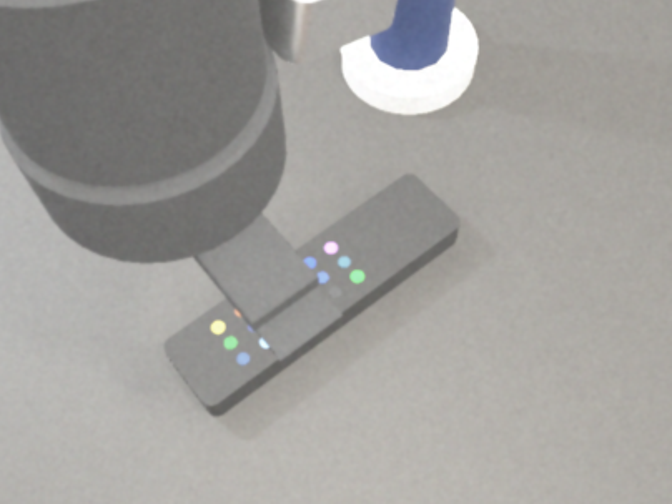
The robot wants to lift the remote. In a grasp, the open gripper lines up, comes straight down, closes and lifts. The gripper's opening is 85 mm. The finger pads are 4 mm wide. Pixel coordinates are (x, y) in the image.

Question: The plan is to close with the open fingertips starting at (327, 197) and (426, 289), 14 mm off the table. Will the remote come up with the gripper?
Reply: Yes
